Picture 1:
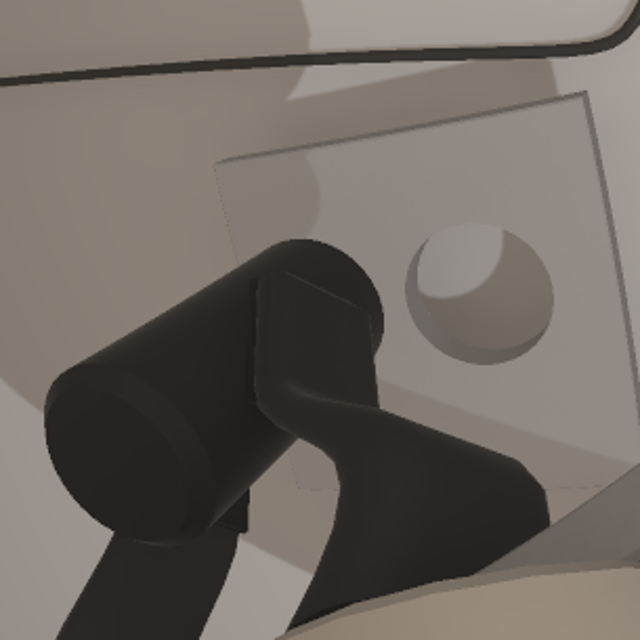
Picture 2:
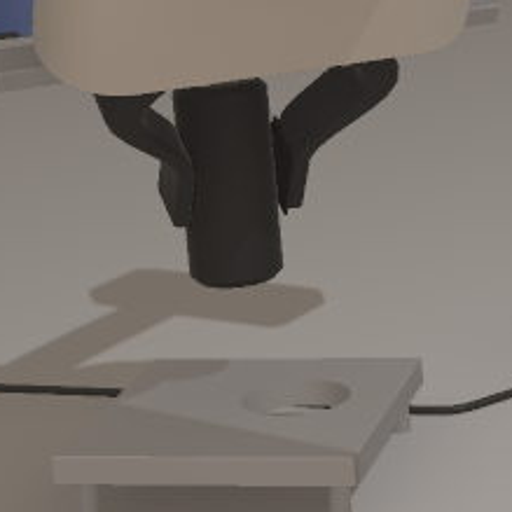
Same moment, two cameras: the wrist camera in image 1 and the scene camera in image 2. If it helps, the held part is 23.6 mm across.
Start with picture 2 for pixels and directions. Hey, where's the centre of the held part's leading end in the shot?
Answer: (237, 277)
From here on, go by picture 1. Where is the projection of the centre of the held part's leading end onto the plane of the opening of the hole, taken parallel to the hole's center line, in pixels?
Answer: (383, 249)
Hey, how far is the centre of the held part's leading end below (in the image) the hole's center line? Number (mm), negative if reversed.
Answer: -6.3
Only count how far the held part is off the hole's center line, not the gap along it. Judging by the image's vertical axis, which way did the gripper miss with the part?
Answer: Up
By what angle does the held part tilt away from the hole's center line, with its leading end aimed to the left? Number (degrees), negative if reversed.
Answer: 0.0
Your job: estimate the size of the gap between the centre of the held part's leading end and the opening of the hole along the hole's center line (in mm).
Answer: 27.7
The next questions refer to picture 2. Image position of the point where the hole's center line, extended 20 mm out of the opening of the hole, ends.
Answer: (289, 319)
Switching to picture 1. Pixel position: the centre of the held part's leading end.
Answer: (317, 306)
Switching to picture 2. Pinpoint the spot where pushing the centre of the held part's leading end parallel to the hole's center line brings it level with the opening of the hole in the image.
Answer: (247, 383)
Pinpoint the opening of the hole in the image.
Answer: (296, 397)
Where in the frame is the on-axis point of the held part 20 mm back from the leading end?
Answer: (230, 199)
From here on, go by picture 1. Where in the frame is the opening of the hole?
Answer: (477, 296)
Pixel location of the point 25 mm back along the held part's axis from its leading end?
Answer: (233, 375)
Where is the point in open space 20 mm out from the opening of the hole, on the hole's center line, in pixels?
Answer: (443, 343)
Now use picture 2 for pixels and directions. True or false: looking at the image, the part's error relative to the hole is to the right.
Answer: False
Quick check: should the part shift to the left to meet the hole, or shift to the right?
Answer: It should shift to the right.
